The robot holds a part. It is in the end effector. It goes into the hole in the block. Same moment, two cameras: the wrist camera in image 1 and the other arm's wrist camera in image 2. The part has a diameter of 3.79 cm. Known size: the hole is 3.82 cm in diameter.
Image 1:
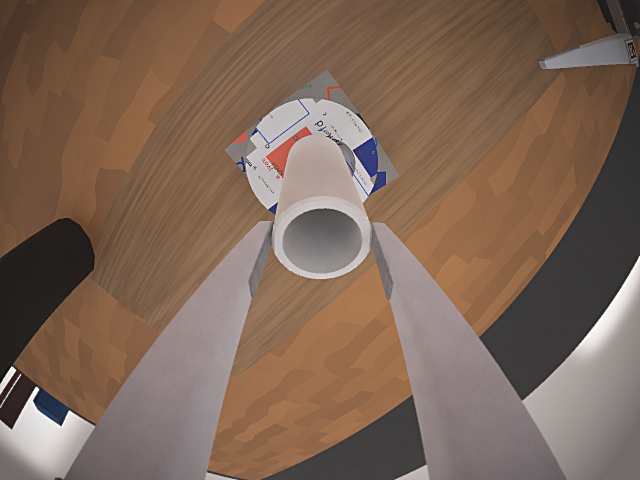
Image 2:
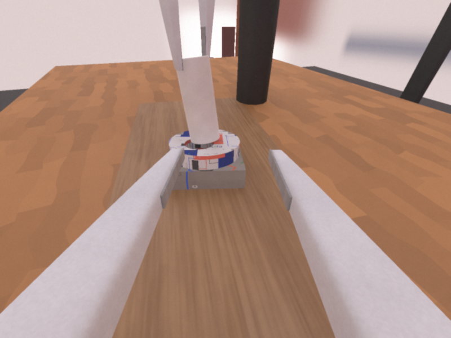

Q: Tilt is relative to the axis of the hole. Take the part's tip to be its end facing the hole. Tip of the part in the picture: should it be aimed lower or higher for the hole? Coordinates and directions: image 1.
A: lower
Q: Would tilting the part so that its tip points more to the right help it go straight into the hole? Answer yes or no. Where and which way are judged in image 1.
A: yes
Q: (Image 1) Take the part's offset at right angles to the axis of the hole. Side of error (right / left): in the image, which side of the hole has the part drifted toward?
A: Left
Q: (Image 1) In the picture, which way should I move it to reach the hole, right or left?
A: right
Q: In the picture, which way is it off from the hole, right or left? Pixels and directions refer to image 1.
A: left
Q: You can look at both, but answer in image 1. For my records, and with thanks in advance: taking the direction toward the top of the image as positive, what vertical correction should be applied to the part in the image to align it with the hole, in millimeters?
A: -3 mm
